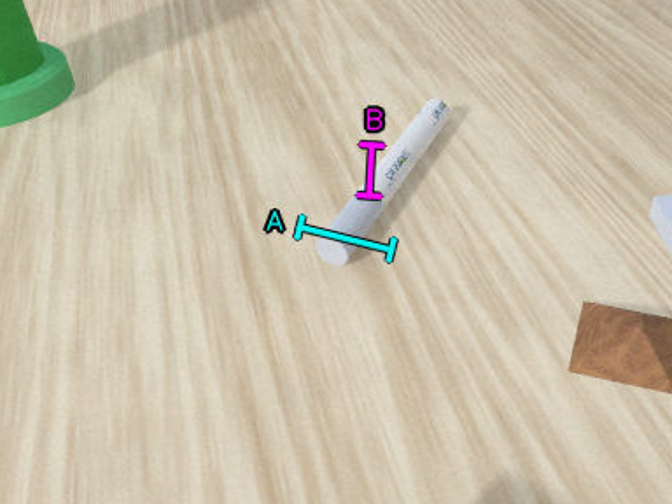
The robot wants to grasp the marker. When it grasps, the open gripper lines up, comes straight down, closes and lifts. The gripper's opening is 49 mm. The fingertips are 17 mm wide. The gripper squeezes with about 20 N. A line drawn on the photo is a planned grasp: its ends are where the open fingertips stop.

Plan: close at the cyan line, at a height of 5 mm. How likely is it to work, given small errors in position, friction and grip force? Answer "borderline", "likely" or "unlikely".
likely
